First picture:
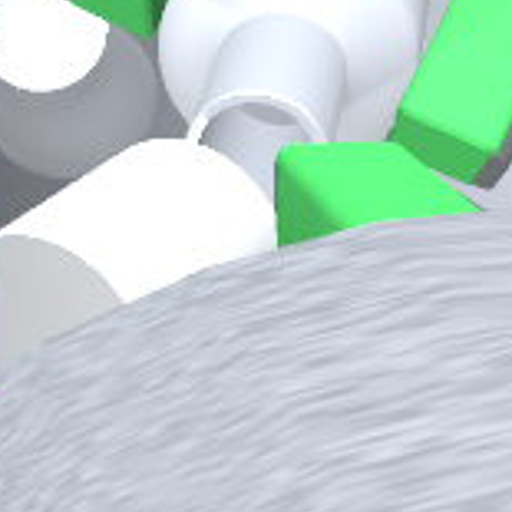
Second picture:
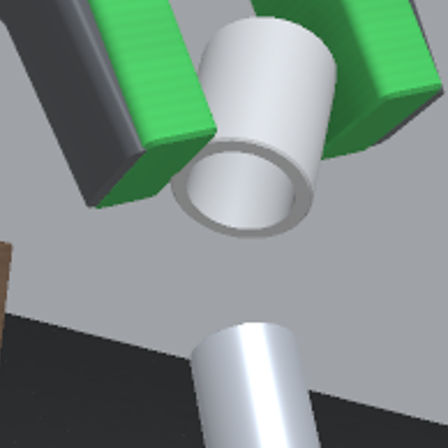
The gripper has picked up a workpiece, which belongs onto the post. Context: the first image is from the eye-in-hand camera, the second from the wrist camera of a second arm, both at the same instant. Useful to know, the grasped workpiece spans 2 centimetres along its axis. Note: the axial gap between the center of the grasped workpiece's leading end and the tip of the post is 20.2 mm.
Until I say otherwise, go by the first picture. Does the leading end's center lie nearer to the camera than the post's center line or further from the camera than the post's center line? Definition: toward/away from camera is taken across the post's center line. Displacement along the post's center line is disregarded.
nearer

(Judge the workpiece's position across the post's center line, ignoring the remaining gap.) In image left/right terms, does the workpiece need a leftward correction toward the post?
No

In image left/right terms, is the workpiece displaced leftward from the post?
Yes
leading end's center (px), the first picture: [188, 241]
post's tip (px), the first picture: [255, 155]
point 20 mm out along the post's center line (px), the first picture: [221, 268]
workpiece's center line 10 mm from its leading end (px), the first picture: [119, 293]
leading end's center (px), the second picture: [240, 191]
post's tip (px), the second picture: [243, 349]
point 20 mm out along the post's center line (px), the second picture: [214, 202]
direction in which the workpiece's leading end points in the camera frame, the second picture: [-0.23, 0.85, -0.48]
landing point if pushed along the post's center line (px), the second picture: [271, 341]
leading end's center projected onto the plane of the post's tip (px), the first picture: [226, 131]

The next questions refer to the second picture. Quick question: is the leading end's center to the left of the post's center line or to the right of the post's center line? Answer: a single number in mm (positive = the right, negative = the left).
3.2

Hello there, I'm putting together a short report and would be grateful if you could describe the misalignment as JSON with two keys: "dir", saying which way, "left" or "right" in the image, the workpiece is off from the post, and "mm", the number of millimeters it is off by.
{"dir": "right", "mm": 3.2}
